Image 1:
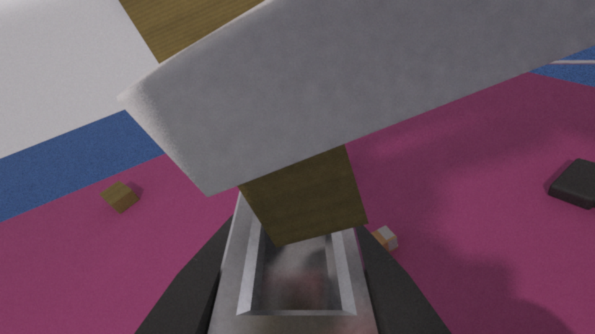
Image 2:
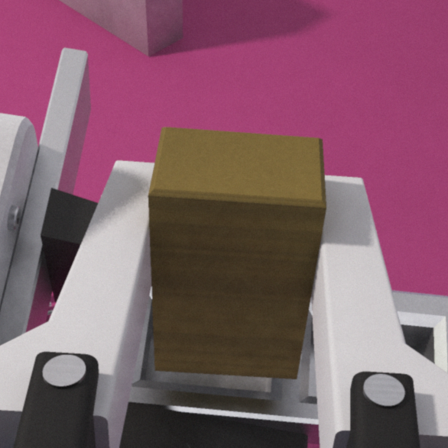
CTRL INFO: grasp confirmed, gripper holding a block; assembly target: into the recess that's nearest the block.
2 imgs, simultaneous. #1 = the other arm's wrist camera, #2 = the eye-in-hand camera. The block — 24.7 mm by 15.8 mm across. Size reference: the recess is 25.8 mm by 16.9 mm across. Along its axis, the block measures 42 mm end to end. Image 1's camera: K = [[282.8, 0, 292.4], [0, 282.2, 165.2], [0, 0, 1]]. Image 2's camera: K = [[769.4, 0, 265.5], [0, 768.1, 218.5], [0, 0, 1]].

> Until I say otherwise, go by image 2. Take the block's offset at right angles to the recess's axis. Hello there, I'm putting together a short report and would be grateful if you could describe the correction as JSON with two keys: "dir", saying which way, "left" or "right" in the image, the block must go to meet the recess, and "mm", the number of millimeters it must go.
{"dir": "left", "mm": 3}
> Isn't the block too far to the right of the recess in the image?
Yes
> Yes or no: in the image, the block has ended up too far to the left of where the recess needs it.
No
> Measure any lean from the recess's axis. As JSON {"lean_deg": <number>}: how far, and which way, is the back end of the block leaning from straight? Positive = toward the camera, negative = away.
{"lean_deg": -20}
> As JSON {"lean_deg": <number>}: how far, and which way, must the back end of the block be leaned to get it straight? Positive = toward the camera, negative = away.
{"lean_deg": 20}
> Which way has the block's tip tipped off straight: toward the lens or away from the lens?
Toward the lens, by 20°.
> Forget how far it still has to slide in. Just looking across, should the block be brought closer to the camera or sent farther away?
farther away
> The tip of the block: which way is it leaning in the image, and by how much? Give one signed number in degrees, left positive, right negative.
-3°
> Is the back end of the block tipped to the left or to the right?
left
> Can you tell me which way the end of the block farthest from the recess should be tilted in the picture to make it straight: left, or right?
Right
